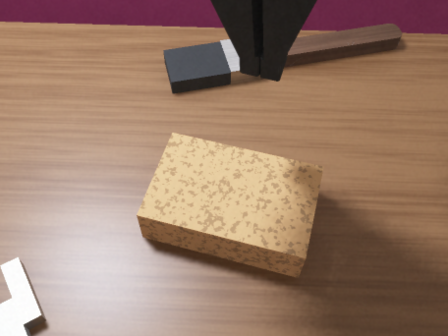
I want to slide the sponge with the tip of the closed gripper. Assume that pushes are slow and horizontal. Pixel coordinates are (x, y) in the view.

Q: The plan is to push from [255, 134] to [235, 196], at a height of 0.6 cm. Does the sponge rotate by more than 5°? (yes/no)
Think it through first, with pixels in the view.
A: In the view, it goes mostly down.
The center of mass is at [232, 202]. Projected to the push's height, it's at [232, 208].
The push's line passes through the center of mass.
Pushing down, through the center of mass, slides it with almost no turn.
Answer: no
